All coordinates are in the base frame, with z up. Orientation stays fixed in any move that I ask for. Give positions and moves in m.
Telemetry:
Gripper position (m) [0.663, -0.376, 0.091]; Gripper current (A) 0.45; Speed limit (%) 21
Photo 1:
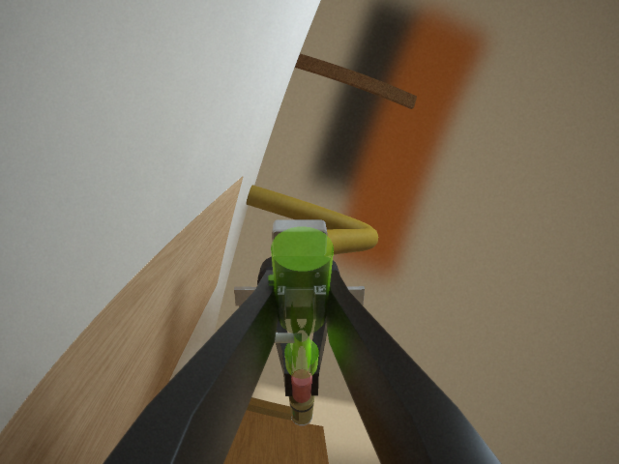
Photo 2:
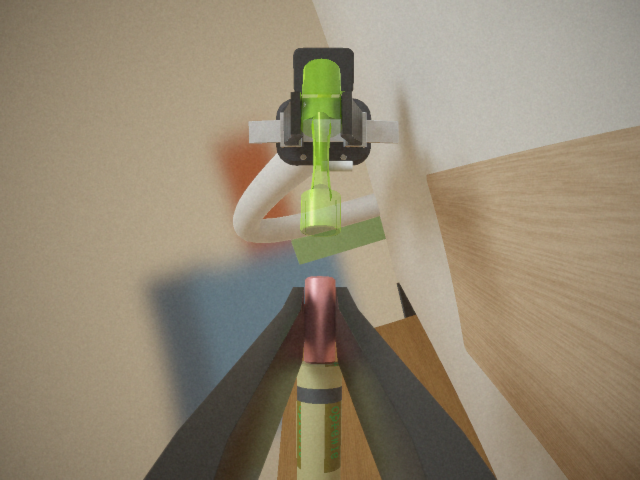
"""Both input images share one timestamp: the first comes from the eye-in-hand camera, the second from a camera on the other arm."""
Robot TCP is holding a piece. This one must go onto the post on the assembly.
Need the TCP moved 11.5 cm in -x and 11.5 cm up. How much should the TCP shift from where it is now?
[-0.115, 0.000, 0.115]
